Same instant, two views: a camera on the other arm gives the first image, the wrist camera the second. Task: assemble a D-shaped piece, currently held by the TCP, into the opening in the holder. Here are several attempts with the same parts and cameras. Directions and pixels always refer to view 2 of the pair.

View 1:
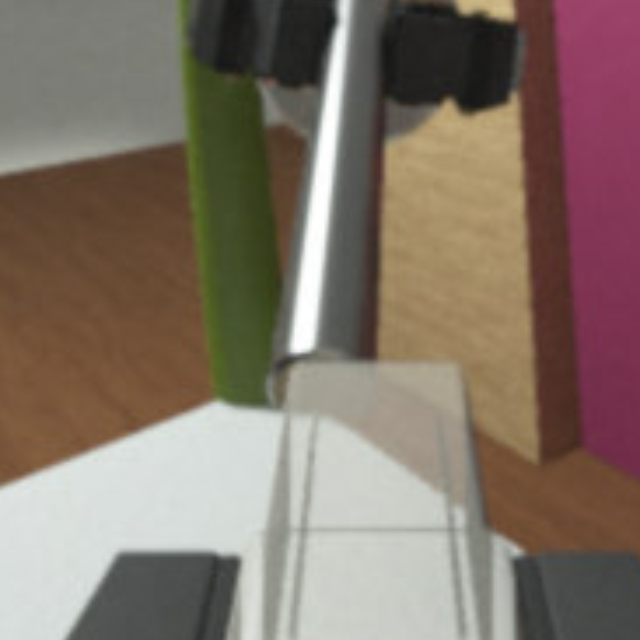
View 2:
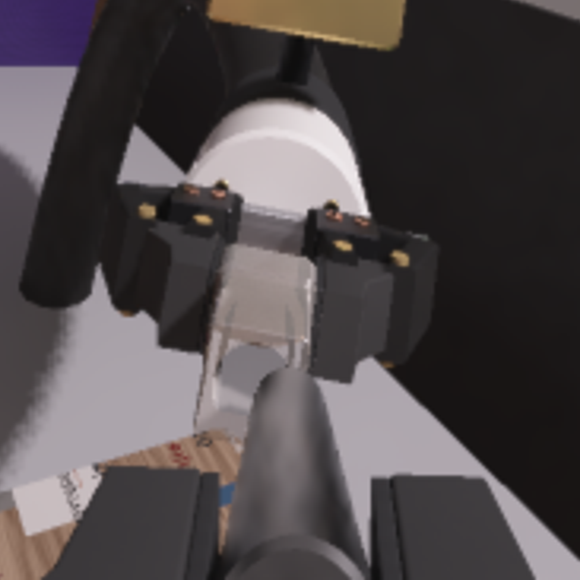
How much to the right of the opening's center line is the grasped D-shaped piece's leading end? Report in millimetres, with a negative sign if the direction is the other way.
7.3
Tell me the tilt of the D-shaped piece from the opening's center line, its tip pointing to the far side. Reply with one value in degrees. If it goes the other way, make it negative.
19
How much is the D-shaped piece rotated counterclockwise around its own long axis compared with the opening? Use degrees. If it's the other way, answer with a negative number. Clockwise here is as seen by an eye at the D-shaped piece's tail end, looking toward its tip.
9
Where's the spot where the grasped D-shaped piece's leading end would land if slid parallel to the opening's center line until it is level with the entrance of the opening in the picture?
[289, 389]

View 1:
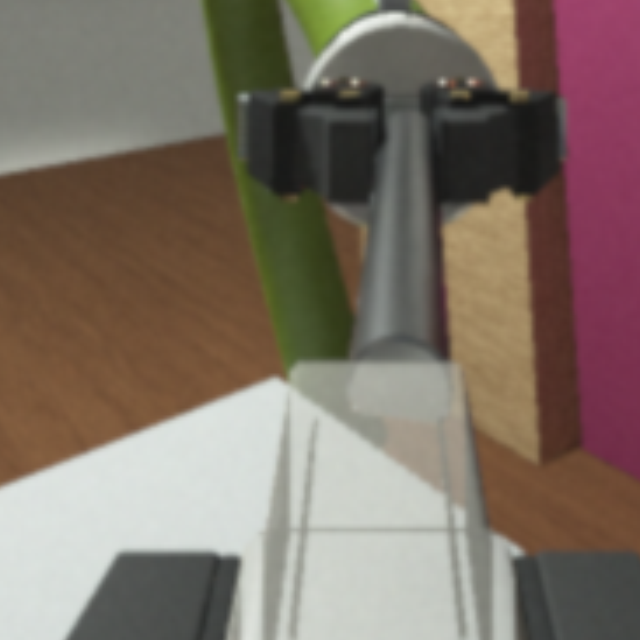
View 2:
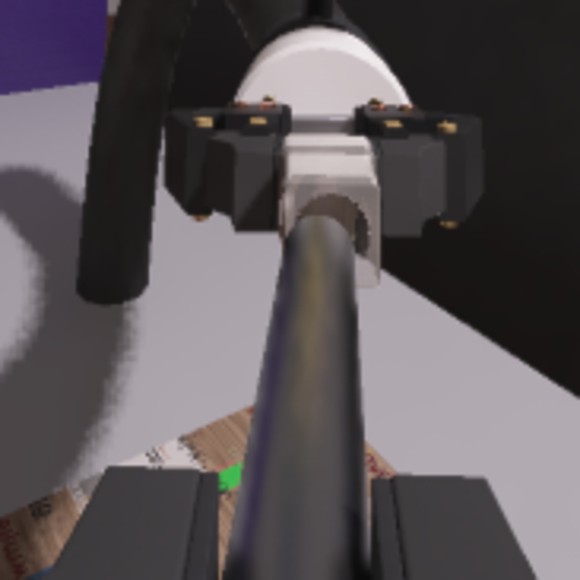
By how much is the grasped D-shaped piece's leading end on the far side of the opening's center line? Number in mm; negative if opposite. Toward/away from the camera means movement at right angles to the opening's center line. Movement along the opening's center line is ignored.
-0.3
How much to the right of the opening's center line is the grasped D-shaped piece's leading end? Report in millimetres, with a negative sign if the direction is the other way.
-2.9
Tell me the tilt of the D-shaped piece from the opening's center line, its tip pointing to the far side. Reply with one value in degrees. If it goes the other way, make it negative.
0
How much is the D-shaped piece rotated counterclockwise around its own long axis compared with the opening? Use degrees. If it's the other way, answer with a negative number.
7
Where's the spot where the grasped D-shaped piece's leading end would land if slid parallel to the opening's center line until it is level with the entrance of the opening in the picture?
[317, 234]
